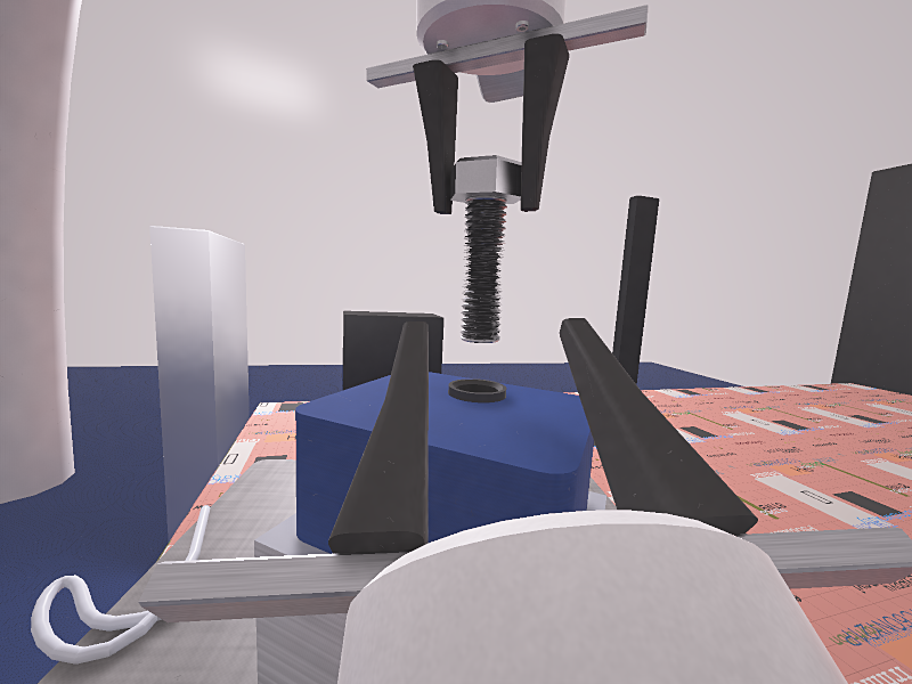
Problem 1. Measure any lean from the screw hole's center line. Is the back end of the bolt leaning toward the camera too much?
Yes
